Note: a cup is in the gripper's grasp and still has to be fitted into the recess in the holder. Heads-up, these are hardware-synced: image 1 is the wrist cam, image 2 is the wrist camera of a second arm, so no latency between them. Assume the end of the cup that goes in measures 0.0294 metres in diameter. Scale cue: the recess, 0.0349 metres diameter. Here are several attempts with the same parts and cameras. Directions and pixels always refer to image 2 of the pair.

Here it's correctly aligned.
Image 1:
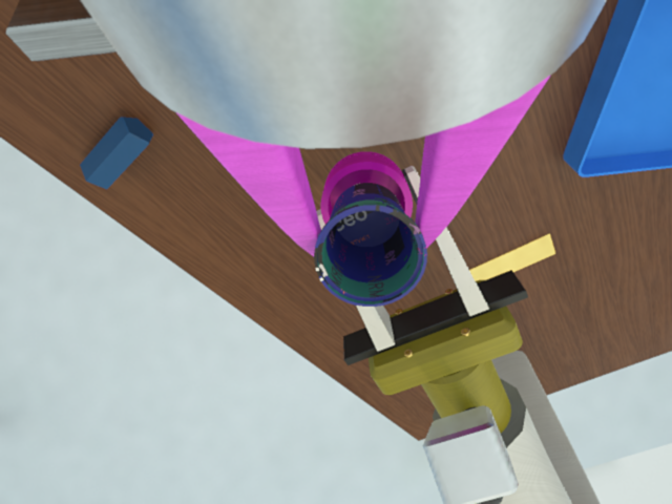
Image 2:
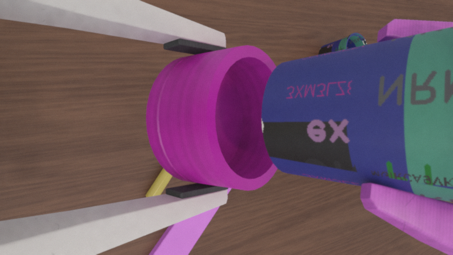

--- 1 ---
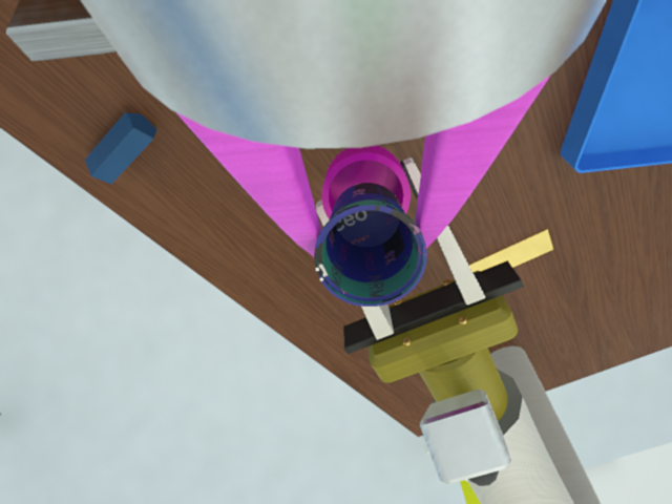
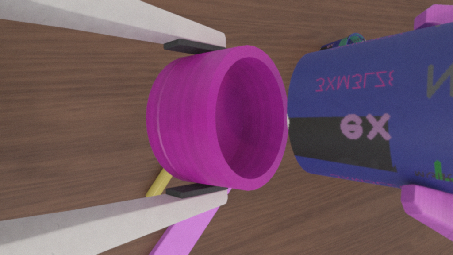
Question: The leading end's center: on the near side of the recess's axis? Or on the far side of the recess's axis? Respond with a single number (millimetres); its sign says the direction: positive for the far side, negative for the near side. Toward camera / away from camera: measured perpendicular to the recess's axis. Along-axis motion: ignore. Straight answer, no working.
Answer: -2.1
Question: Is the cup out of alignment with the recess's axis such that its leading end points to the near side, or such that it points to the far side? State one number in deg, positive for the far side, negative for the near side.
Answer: 0.0
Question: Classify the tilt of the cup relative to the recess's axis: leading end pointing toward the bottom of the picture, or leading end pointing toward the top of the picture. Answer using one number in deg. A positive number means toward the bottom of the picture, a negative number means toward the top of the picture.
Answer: 0.0
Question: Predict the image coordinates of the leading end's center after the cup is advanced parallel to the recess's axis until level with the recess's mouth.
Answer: [250, 115]
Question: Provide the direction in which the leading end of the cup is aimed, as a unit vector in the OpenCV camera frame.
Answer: [-0.78, 0.00, 0.63]
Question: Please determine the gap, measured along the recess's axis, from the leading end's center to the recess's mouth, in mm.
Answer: 19.4 mm

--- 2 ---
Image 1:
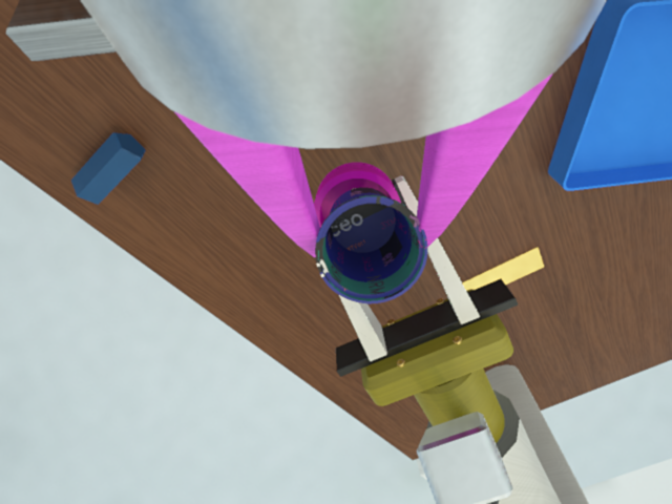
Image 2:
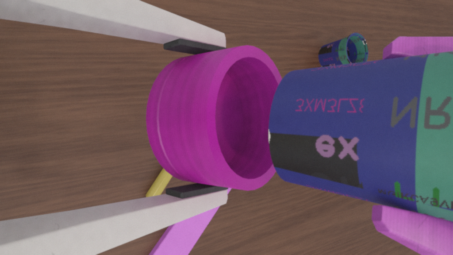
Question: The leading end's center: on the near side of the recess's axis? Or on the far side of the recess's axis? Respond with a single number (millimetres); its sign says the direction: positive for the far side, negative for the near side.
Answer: 0.4
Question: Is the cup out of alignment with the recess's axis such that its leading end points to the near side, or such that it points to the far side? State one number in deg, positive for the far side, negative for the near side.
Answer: -2.3
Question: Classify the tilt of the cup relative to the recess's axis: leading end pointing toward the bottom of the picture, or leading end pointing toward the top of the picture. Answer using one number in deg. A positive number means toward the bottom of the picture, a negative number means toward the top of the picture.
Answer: -3.0
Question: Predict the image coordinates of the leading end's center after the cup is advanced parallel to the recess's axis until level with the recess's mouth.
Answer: [255, 126]
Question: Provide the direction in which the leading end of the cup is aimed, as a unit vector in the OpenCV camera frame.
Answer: [-0.80, -0.06, 0.59]
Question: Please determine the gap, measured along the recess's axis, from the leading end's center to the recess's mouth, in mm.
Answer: 12.7 mm

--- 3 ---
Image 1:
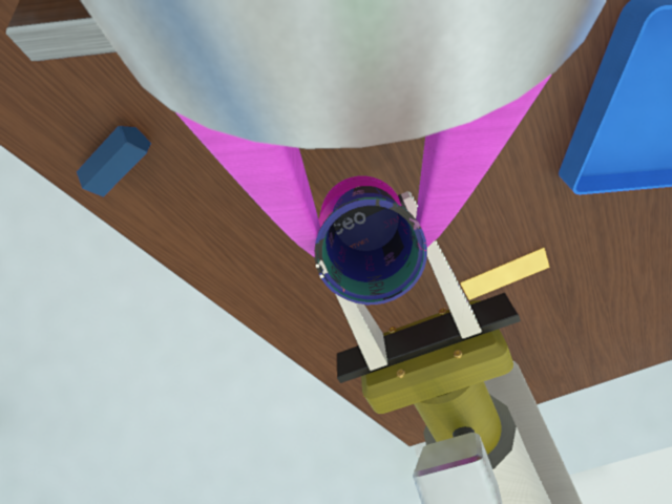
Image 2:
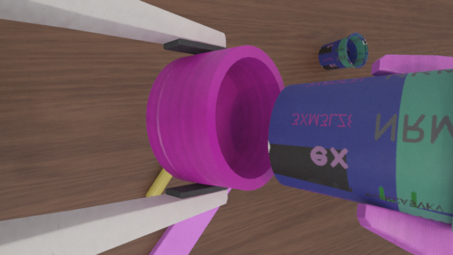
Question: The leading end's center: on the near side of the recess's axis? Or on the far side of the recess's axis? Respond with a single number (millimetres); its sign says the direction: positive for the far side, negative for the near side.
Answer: 8.0
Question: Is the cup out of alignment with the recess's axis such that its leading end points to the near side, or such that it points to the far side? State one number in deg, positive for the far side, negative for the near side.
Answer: -3.5
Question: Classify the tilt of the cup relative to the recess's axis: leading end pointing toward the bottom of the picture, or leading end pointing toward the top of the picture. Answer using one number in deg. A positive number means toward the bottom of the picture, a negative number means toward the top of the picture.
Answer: -2.4
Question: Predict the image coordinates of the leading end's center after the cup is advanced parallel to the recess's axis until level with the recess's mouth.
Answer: [269, 134]
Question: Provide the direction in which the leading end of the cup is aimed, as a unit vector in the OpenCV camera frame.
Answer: [-0.82, -0.05, 0.58]
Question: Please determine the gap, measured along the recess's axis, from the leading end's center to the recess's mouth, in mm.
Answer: 7.8 mm

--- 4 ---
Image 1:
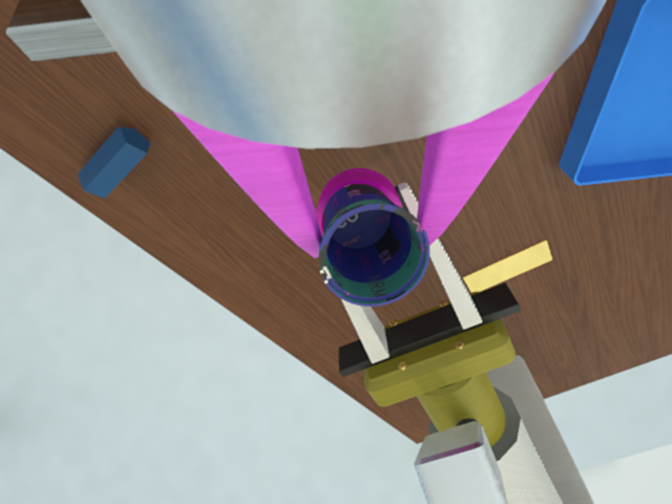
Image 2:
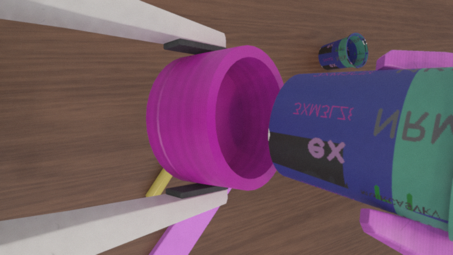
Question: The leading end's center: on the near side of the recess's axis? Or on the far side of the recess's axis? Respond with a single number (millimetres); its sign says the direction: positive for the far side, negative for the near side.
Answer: 6.8
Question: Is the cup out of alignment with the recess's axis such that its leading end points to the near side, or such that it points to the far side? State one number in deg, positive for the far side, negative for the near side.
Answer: 2.6
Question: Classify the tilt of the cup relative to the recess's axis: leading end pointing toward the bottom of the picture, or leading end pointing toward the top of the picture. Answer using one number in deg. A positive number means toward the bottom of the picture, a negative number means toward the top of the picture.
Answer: -7.2
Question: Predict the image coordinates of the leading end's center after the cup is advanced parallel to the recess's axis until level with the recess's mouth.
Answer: [267, 126]
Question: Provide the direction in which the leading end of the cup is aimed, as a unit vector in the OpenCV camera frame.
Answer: [-0.75, -0.13, 0.65]
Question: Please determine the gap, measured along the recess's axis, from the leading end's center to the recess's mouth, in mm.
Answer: 10.2 mm
